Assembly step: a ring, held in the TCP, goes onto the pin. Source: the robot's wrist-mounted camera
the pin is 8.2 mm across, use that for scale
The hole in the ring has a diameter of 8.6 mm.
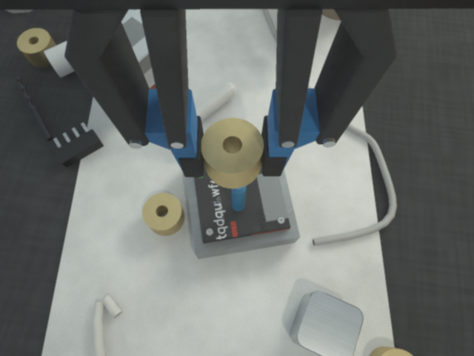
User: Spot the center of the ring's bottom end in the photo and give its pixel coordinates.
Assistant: (233, 162)
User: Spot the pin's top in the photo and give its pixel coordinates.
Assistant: (239, 186)
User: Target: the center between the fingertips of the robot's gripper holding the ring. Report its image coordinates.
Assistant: (232, 155)
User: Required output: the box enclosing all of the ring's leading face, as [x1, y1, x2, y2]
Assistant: [205, 137, 261, 188]
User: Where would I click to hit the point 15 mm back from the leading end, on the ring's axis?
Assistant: (232, 148)
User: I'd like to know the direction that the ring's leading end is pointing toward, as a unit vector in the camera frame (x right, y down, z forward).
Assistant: [0.01, 0.38, 0.93]
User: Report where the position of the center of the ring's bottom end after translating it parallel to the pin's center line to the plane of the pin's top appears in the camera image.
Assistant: (233, 184)
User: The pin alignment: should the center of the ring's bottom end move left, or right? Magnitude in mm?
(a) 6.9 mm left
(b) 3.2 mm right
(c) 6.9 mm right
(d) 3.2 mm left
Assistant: b
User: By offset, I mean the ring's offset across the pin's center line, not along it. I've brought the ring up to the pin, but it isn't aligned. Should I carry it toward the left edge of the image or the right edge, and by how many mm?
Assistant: The right edge, 3.2 mm
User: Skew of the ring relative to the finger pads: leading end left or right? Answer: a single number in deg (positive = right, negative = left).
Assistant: 1
